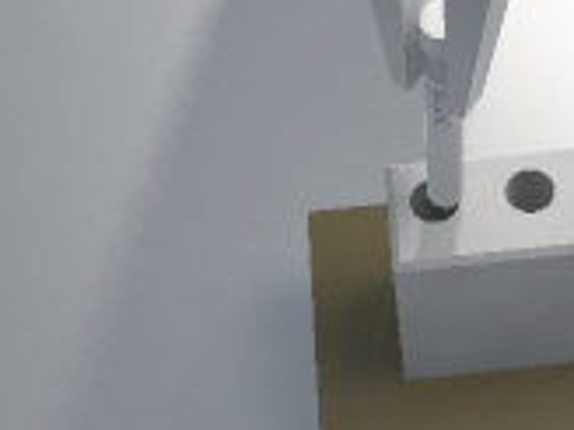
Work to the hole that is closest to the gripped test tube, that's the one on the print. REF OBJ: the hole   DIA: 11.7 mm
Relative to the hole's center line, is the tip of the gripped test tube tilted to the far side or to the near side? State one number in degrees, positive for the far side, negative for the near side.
1
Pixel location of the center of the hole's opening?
(434, 200)
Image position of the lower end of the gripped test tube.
(445, 192)
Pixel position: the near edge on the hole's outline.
(436, 222)
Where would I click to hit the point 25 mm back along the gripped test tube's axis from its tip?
(445, 130)
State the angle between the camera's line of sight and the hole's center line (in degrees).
33
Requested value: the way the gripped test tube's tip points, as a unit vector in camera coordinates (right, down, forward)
[0.01, 0.72, 0.69]
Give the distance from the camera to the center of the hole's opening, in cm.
56.0 cm
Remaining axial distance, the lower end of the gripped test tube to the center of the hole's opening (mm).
2 mm
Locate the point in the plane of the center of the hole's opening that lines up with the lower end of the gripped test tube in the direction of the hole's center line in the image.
(446, 196)
